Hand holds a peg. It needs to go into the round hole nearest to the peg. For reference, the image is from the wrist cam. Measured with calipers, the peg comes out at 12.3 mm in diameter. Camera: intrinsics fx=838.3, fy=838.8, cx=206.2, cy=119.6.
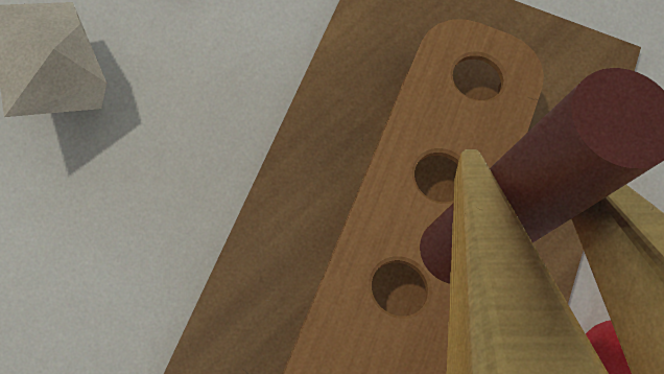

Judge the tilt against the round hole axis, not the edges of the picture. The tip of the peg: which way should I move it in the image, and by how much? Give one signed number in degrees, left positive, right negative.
-2°
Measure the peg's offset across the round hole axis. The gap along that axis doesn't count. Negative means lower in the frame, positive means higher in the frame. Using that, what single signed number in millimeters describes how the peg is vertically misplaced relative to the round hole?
-4 mm
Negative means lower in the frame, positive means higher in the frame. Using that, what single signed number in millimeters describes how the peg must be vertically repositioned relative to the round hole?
+4 mm
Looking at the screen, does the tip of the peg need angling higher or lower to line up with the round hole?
Lower
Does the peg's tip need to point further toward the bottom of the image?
Yes
